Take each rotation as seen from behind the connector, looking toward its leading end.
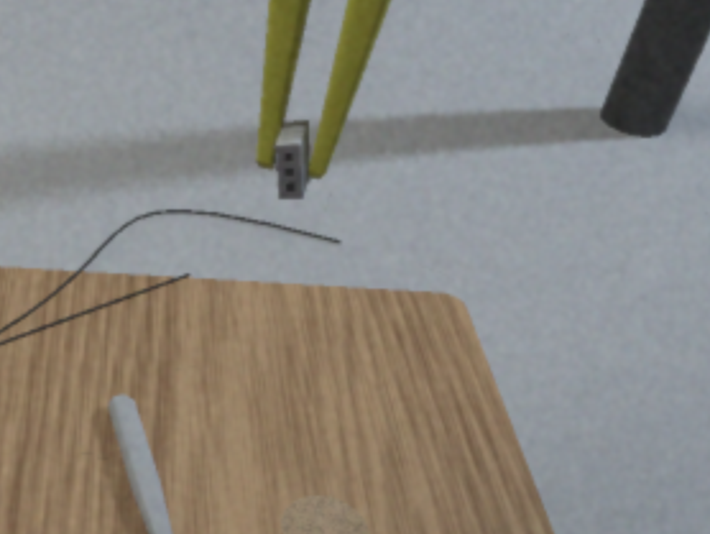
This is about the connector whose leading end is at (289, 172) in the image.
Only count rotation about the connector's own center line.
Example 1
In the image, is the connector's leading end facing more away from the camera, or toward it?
toward

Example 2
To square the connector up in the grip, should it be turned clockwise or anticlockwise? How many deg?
anticlockwise, 14.1 deg
